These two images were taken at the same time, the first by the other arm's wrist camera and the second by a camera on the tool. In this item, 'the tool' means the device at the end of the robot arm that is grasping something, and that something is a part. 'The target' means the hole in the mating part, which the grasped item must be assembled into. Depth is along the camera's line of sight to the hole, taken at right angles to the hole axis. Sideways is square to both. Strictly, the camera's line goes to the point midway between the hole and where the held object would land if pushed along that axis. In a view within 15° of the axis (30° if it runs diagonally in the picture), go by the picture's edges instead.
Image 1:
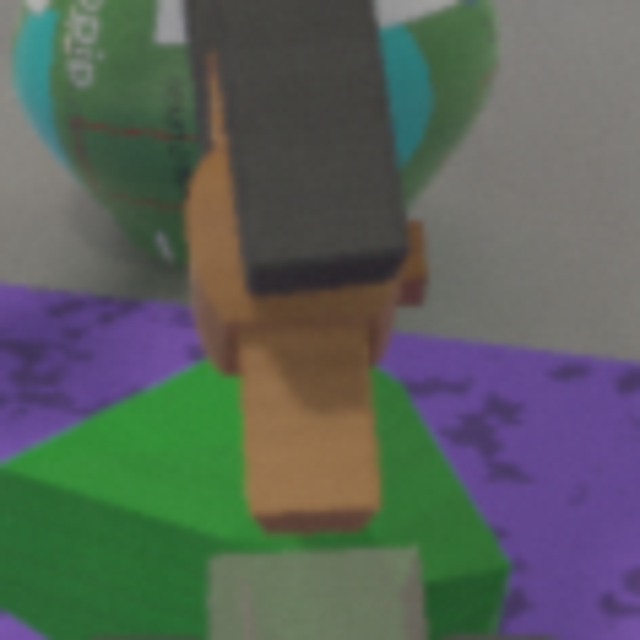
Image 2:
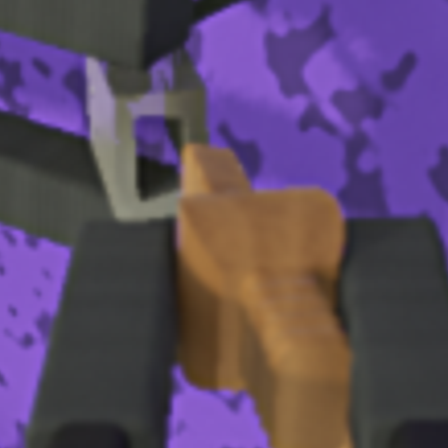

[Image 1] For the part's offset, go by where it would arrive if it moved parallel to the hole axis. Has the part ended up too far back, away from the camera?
Yes

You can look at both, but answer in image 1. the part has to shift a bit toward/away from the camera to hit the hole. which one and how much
toward, 4.3 mm

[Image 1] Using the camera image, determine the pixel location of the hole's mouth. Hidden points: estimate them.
[309, 574]

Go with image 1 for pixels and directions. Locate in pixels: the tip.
[314, 522]

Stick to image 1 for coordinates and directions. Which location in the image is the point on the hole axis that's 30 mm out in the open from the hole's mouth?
[285, 248]

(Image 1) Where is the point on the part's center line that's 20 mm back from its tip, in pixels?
[298, 310]

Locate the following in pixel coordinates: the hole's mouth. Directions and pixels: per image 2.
[162, 156]

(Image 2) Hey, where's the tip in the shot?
[207, 183]

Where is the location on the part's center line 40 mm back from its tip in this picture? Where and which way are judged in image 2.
[294, 365]

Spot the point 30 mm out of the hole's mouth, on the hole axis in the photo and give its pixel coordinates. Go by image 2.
[214, 277]

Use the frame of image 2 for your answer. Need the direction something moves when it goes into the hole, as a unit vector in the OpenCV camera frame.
[-0.20, -0.40, 0.89]

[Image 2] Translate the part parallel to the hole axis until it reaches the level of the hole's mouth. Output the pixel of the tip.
[197, 161]

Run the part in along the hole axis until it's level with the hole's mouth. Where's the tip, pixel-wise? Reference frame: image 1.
[319, 590]
